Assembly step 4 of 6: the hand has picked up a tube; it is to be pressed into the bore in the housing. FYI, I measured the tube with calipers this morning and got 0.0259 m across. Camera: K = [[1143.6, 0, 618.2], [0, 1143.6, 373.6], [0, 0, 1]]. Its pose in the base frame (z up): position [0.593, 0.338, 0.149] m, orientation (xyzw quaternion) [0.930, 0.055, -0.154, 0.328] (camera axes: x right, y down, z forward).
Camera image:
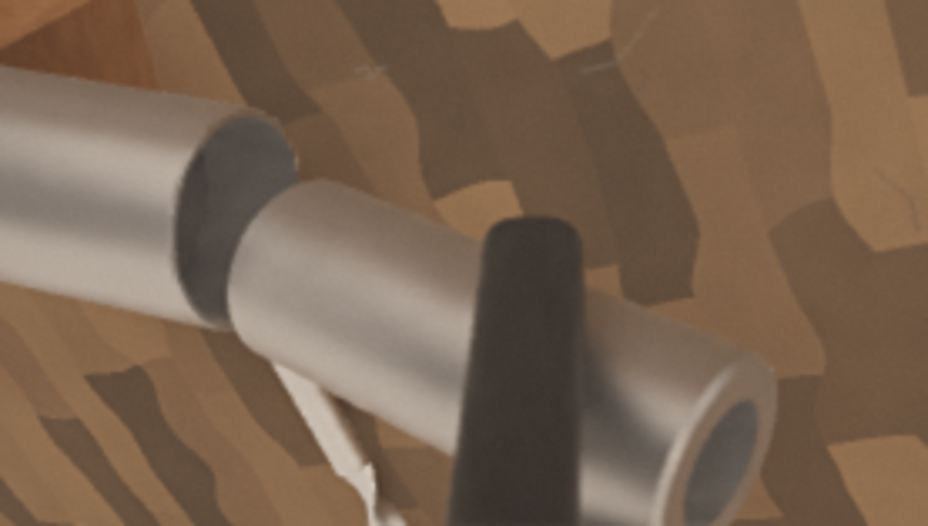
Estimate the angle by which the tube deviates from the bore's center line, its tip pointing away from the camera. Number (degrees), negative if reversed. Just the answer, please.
+13.8

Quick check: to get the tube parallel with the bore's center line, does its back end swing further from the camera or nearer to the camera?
further

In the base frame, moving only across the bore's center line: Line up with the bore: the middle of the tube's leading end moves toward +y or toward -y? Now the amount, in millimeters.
+y, 5.7 mm

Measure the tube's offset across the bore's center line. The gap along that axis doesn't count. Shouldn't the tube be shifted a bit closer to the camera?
Yes

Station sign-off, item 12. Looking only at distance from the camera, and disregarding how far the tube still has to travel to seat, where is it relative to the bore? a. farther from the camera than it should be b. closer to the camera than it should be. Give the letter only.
a

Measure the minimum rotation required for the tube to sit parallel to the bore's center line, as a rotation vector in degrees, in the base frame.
[0, 17, 0]

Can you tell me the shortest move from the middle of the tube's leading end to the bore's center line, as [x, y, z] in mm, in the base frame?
[0.0, 5.7, -0.9]

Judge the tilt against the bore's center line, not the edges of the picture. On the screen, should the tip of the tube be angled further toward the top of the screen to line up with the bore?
No

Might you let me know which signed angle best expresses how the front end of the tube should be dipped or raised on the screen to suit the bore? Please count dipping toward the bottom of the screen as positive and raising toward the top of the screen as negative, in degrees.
+9.9°

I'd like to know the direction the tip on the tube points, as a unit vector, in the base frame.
[-0.96, -0.01, -0.29]

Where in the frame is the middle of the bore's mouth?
(243, 221)

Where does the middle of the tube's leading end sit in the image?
(306, 271)

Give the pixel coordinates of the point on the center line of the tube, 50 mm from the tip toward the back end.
(599, 408)

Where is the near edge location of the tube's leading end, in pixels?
(235, 254)

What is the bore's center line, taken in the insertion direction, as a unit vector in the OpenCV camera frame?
[-0.95, -0.20, 0.25]

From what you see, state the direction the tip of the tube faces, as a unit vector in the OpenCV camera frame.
[-0.81, -0.36, 0.46]

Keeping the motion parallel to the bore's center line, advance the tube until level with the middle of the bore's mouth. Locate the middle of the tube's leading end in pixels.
(248, 259)

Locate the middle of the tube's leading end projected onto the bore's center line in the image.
(302, 232)
